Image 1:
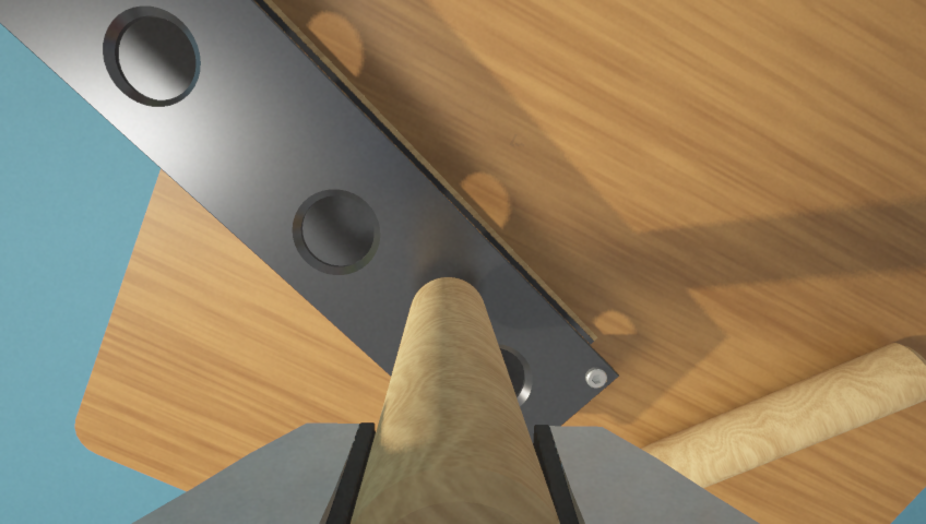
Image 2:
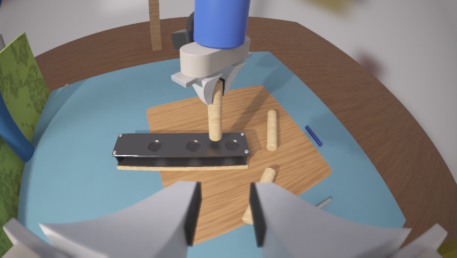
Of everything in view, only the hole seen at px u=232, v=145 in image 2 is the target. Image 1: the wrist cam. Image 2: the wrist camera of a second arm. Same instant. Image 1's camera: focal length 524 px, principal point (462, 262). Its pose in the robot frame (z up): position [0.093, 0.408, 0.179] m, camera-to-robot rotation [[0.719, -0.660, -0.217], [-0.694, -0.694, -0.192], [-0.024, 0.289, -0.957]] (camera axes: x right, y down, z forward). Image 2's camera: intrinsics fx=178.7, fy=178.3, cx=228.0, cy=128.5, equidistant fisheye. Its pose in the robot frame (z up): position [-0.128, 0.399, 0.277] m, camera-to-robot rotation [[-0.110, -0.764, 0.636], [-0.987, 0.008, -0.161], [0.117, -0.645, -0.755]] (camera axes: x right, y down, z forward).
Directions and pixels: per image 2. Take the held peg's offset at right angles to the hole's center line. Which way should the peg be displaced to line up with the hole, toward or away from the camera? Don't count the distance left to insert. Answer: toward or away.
toward
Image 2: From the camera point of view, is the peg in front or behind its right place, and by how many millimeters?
Behind, 2.4 mm
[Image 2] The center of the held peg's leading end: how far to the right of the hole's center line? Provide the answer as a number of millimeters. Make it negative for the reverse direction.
-29.4
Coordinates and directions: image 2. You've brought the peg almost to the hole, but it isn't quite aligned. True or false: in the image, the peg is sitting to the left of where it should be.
True
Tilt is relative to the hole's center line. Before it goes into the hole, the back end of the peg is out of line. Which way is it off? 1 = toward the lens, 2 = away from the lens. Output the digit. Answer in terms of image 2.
2
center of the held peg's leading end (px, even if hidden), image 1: (447, 312)
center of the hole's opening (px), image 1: (492, 381)
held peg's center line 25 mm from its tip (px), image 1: (448, 338)
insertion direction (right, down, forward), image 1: [-0.04, -0.23, 0.97]
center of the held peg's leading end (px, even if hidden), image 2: (215, 137)
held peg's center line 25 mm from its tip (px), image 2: (215, 125)
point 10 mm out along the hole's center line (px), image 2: (233, 141)
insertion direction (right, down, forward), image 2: [-0.11, 0.71, 0.70]
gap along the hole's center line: 10.6 mm
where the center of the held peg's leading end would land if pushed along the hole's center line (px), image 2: (215, 141)
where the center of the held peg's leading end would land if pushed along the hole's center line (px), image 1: (447, 301)
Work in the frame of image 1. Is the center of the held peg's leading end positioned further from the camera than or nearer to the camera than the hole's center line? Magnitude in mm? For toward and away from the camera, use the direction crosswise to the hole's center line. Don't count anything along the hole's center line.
27.6 mm nearer
